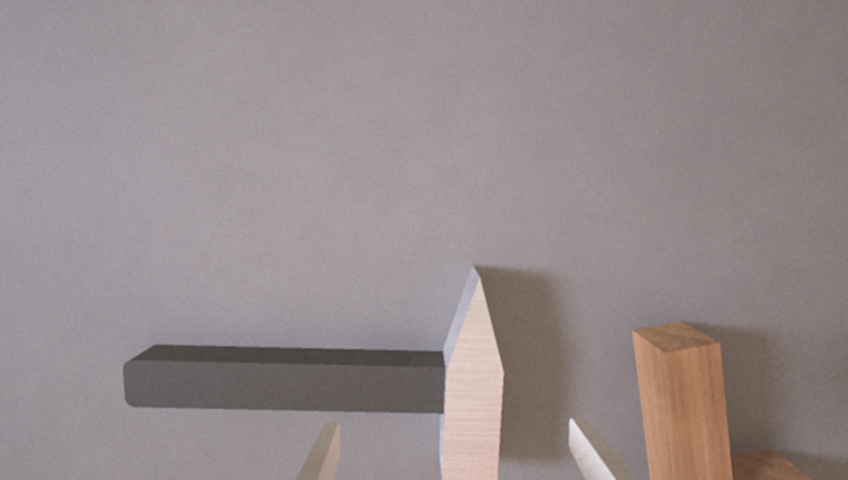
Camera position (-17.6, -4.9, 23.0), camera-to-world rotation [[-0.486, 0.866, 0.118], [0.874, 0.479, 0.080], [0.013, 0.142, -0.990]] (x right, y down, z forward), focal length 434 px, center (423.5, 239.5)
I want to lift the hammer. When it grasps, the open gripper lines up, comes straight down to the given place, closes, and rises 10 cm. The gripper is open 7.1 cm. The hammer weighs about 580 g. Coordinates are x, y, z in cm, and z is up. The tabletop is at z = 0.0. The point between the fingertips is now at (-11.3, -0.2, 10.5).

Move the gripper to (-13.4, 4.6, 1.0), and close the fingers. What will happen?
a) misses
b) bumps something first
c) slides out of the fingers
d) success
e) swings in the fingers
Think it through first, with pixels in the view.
Open fingertips: (471, 335) and (604, 333)
Their height above the table: 1.0 cm
Way in: a finger hits the hammer at (475, 341).
Answer: b

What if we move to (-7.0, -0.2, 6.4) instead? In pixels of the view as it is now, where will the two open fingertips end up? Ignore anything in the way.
(310, 459) and (481, 456)

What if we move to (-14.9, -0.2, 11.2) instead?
(394, 346) and (644, 342)

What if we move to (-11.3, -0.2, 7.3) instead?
(354, 385) and (540, 382)

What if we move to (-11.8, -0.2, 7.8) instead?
(359, 380) and (550, 377)

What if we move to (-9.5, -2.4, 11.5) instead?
(234, 471) and (481, 467)
